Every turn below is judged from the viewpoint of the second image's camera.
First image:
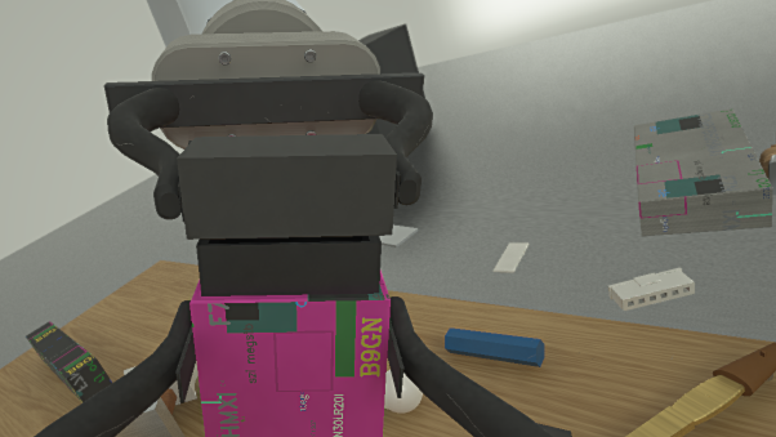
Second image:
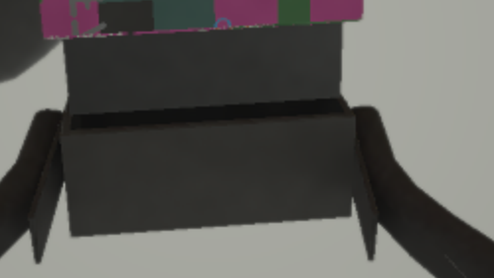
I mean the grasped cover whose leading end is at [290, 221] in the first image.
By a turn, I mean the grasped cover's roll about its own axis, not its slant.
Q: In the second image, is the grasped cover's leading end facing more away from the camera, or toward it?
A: Toward
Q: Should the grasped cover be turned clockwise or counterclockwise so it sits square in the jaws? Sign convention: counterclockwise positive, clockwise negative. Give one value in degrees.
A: -5.9
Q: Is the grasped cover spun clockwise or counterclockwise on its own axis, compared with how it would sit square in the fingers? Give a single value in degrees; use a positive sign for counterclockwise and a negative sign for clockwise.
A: 5.9
